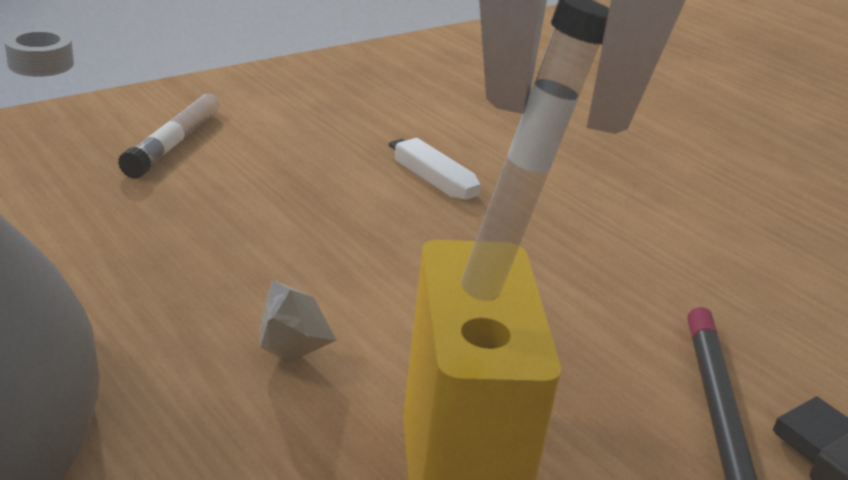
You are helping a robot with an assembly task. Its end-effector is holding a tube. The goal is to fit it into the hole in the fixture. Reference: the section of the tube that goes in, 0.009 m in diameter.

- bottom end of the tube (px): (479, 289)
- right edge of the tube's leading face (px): (497, 295)
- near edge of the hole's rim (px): (483, 348)
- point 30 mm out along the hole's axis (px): (504, 218)
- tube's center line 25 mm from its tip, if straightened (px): (495, 189)
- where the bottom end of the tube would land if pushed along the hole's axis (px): (473, 331)
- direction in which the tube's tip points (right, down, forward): [-0.28, 0.83, 0.48]
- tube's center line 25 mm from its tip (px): (517, 191)
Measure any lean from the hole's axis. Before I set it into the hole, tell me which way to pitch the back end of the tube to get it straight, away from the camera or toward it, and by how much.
Toward the camera by 4°
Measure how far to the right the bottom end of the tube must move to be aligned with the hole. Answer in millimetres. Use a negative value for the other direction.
3
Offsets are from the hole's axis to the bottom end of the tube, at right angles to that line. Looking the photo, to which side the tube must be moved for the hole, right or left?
Right
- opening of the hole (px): (485, 332)
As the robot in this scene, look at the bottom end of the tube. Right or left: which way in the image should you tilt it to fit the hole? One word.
right
